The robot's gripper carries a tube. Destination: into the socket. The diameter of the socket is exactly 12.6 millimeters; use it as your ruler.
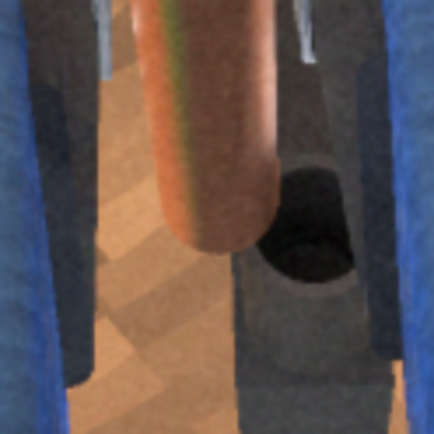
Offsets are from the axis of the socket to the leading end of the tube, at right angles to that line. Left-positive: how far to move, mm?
-9.5 mm

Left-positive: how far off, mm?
9.5 mm

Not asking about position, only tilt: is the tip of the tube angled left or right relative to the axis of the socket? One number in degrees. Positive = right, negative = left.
0
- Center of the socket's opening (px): (312, 224)
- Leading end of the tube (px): (218, 196)
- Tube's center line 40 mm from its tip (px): (204, 23)
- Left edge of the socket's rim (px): (252, 225)
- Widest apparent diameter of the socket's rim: 122 px
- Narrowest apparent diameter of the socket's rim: 116 px
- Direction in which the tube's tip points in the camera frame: [0.05, 0.57, 0.82]
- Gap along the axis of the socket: 7.2 mm
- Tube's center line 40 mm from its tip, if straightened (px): (204, 23)
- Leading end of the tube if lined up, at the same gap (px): (313, 198)
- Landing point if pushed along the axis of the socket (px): (221, 222)
